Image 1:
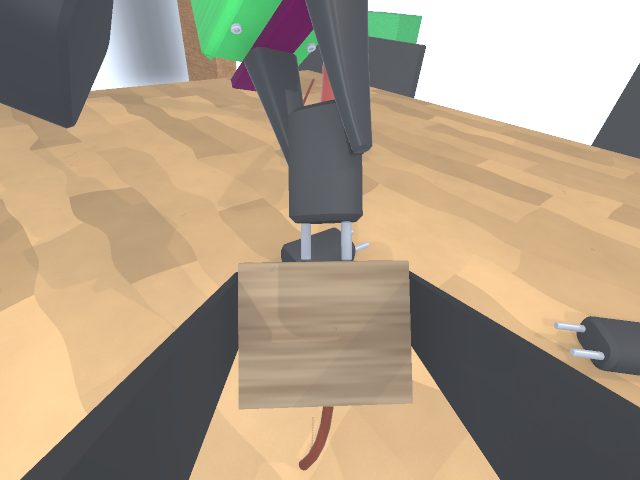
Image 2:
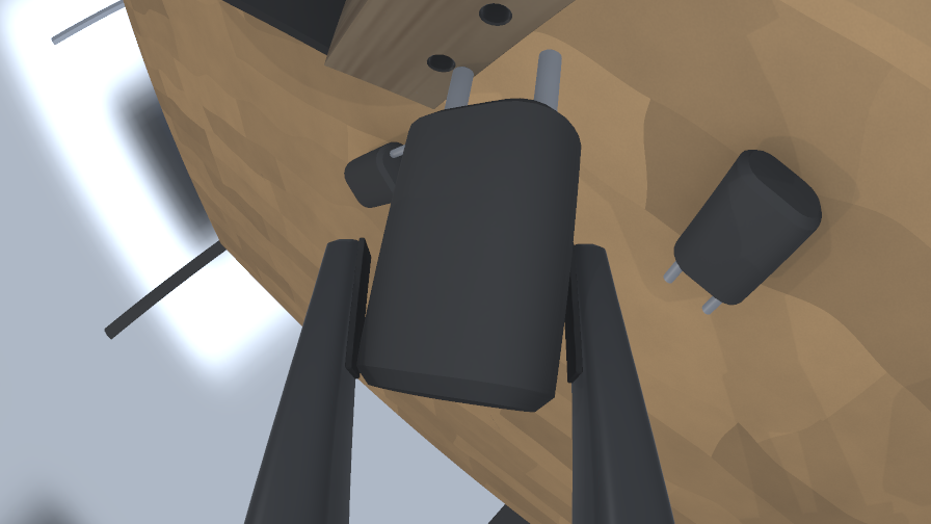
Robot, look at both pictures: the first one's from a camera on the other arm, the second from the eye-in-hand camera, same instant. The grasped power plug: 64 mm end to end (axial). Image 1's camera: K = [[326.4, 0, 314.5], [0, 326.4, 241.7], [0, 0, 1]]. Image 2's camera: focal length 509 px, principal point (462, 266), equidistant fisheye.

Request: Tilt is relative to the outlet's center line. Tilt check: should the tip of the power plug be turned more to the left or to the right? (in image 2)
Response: left
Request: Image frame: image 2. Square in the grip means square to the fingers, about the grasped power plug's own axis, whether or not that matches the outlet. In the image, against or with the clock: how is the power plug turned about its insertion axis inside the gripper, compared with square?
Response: against the clock
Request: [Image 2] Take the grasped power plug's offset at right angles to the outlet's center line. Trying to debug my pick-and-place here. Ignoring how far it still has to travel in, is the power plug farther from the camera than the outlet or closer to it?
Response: Farther
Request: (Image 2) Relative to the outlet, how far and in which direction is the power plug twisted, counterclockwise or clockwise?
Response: It's twisted 29° clockwise.
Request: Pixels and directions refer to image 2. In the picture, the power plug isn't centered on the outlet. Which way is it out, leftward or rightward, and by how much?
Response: Rightward, 8 mm
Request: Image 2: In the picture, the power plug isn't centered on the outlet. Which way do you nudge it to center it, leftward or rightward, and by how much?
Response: Leftward, 8 mm
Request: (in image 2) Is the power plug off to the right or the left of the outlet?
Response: It's off to the right.
